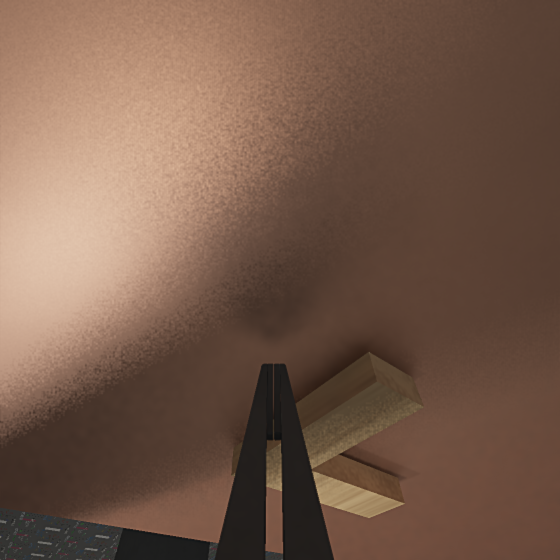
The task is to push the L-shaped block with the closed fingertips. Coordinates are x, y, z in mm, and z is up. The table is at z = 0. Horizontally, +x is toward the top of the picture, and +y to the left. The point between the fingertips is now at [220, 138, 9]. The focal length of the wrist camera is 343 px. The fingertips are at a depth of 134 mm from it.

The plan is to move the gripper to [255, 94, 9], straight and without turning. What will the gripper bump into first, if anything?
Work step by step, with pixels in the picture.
Path of the gripper's tip: [273, 366] to [405, 298]
Height above the table: 9 mm to 9 mm
Nothing is in the way.
Answer: Nothing

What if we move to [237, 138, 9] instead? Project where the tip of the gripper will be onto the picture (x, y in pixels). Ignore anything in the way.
[273, 337]

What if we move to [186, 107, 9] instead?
[343, 414]
